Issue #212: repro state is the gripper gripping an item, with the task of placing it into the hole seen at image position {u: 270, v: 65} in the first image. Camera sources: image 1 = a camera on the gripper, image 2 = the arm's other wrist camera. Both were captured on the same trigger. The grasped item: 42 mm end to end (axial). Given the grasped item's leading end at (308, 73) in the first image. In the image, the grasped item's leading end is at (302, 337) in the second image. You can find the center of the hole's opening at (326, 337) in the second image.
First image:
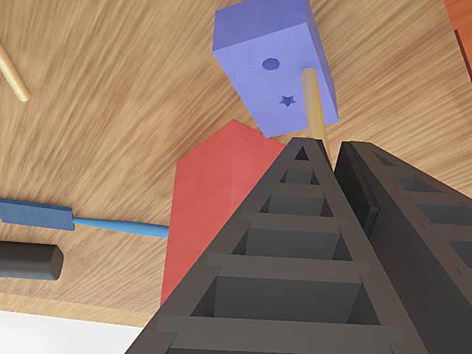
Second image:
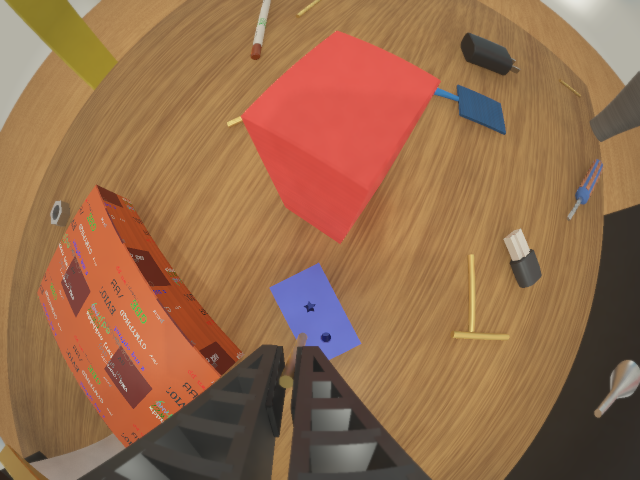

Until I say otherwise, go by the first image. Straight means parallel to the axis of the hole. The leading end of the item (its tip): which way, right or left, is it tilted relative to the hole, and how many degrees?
Left, 2.6°
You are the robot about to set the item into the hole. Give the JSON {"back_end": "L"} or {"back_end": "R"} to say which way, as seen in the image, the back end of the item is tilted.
{"back_end": "R"}
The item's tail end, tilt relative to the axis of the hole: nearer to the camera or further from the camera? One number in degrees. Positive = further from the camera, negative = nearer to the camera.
-3.3
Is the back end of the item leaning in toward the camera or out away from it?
toward
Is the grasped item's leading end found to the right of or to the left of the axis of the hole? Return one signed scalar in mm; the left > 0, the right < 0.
-9.6
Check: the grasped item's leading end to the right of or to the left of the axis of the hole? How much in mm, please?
9.6 mm right
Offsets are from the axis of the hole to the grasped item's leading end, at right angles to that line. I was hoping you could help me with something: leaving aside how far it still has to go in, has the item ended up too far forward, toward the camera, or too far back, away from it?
back
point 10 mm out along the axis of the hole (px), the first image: (271, 94)
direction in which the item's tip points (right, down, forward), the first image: [-0.01, -0.84, 0.55]
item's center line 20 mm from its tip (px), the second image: (296, 353)
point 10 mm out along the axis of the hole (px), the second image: (326, 343)
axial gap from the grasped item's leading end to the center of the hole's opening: 1.5 mm
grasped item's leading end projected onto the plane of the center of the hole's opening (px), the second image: (303, 336)
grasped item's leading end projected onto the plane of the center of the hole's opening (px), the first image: (308, 69)
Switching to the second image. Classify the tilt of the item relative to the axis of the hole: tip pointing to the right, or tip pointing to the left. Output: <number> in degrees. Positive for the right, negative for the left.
1.8
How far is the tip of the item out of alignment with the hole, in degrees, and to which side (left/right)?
1.8 degrees, right
